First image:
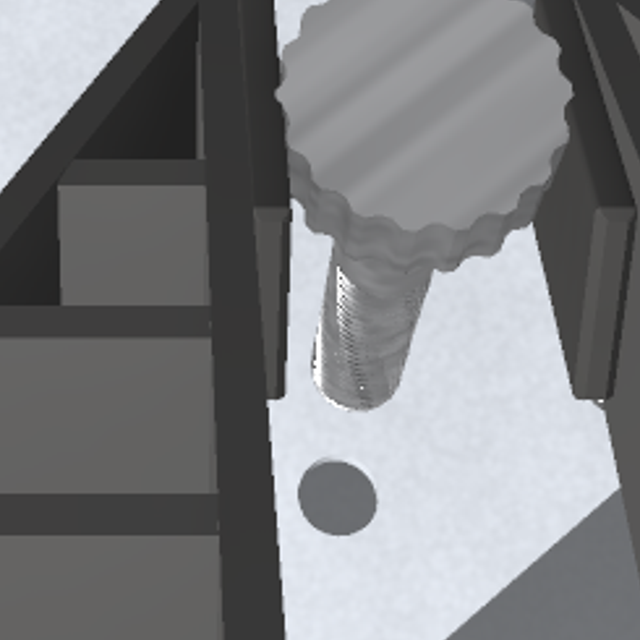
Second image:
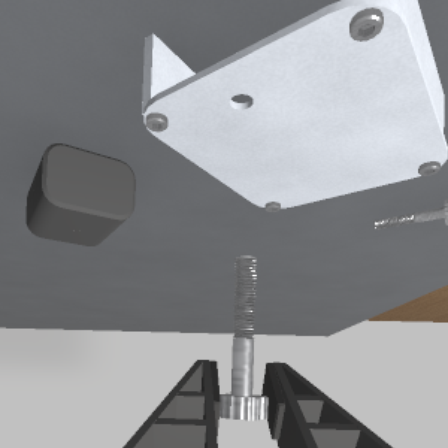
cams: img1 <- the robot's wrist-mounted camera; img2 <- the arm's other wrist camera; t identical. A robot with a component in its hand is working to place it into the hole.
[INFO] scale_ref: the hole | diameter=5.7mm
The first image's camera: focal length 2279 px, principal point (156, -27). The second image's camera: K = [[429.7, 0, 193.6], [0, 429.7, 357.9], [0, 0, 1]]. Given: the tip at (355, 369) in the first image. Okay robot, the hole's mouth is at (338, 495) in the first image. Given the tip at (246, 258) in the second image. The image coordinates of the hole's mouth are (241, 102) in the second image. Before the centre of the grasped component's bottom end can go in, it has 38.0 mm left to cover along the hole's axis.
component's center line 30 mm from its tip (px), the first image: (409, 152)
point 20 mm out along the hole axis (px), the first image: (361, 420)
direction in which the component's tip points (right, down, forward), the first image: [0.00, 0.46, 0.89]
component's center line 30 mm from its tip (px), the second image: (241, 390)
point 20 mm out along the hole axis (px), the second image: (239, 184)
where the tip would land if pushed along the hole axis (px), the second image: (250, 97)
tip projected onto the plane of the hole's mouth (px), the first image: (312, 523)
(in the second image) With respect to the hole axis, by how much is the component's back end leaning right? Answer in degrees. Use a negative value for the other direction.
0
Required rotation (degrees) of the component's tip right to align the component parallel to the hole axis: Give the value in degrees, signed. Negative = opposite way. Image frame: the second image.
0
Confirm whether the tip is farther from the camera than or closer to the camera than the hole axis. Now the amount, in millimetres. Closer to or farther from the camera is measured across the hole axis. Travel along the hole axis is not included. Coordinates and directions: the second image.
closer, 1.7 mm
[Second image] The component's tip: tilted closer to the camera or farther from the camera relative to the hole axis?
closer
